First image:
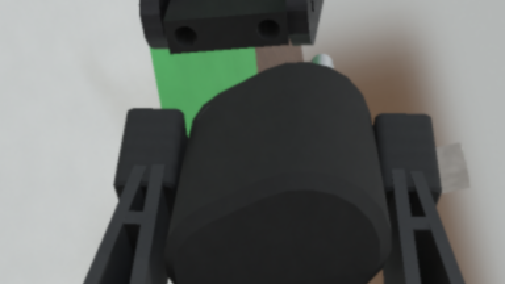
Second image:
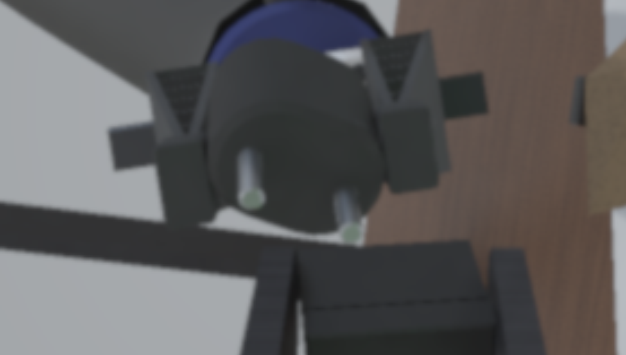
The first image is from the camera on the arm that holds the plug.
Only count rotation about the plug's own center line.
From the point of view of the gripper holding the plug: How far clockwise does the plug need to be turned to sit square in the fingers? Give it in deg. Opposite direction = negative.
32

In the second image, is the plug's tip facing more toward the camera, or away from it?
toward

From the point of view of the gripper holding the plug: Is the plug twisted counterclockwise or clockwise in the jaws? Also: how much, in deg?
counterclockwise, 32°

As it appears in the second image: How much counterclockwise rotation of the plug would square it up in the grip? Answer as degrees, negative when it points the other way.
32

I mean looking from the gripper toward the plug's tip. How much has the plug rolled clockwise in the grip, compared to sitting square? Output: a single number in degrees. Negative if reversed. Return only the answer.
-32
